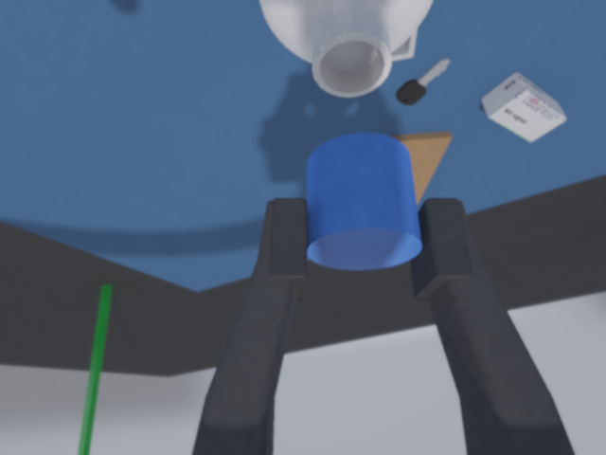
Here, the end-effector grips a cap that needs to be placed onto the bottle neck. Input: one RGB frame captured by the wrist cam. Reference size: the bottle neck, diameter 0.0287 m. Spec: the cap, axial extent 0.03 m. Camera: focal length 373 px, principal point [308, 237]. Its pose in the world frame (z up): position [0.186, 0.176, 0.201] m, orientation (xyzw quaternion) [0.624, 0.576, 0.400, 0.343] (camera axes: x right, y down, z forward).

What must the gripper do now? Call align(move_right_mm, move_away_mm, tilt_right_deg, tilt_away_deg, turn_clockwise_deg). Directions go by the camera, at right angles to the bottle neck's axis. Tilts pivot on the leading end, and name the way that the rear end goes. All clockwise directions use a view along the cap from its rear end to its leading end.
align(-0.1, 0.0, 0, 0, 0)
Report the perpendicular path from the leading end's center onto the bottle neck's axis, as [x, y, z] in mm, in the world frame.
[0.0, -0.1, 0.0]
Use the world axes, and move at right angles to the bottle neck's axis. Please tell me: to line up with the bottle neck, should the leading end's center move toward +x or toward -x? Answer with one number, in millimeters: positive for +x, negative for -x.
0.0
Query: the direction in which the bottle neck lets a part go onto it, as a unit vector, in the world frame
[-0.05, 0.11, -0.99]
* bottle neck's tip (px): [351, 68]
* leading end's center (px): [358, 165]
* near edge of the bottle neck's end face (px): [349, 35]
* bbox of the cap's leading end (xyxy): [307, 132, 410, 191]
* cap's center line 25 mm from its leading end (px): [362, 237]
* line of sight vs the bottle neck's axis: 42 degrees
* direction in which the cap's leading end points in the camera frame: [0.00, -0.92, 0.40]
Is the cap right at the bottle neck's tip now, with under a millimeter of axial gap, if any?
no
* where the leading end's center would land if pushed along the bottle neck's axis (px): [351, 68]
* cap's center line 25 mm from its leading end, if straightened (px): [362, 237]
